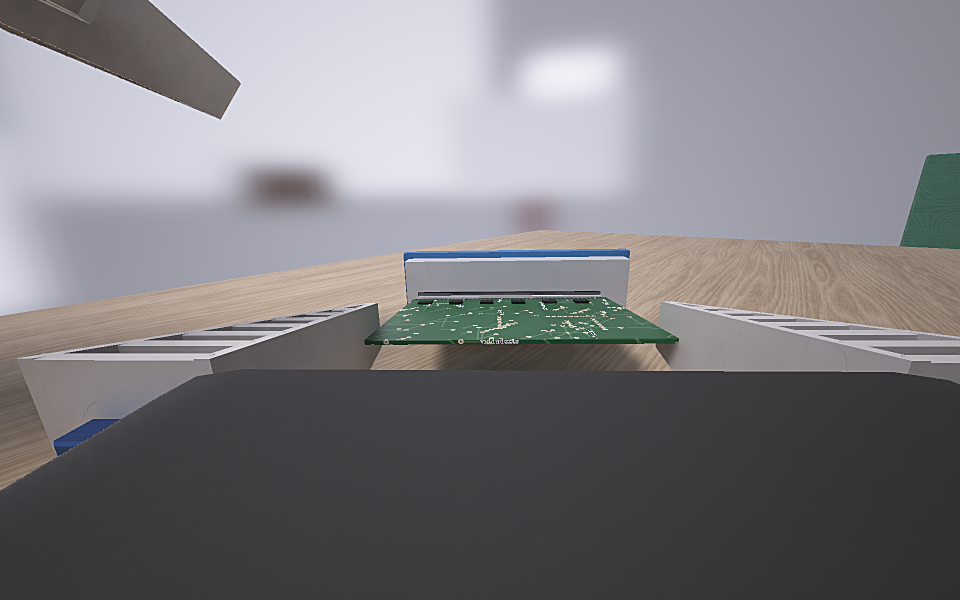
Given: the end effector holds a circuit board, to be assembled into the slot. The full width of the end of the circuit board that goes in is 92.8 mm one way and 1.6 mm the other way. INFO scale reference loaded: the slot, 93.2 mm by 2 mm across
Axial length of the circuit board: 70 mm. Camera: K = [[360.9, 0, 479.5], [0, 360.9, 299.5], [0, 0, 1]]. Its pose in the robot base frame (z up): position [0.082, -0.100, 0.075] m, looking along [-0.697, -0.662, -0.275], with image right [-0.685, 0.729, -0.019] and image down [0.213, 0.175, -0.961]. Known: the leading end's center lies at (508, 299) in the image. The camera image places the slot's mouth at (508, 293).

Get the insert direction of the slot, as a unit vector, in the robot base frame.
[-0.76, -0.65, 0.00]
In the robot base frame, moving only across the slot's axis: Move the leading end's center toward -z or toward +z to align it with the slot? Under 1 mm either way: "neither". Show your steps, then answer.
Move to the right ≈ 0.1 mm, along [-0.65, 0.76, 0.11]
Move away from the viewer ≈ -0.1 mm, along [-0.07, 0.08, -0.99]
z: 0.1 × 0.11 + -0.1 × -0.99 = 0.1 mm
Answer: neither
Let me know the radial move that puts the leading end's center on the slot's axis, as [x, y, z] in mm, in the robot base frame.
[-0.1, 0.1, 0.1]
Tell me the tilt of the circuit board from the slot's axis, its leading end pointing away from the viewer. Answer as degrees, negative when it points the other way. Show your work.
If it were straight, the circuit board would be seen about 16° from end-on
It's seen about 11° from end-on
Its rear end leans 16 - 11 = 5° toward the viewer, so its leading end points away from the viewer
Answer: +5
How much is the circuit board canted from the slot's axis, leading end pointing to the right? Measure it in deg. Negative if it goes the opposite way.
-1
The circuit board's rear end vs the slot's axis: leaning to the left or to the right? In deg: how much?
1° right
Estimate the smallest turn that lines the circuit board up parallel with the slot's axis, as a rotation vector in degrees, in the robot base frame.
[-4, 4, -1]
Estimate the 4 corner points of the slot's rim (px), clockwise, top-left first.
(422, 292), (596, 291), (596, 295), (422, 296)
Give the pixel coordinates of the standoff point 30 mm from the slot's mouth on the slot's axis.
(510, 311)
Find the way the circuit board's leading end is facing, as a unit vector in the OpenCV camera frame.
[0.03, -0.18, 0.98]
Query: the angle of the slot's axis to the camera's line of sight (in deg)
15
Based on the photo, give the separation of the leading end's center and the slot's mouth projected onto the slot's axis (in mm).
10.5
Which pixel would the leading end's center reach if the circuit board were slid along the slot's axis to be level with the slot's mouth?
(508, 293)
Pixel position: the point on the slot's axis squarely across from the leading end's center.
(509, 299)
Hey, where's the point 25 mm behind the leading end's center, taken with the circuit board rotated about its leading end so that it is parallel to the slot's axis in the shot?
(510, 315)
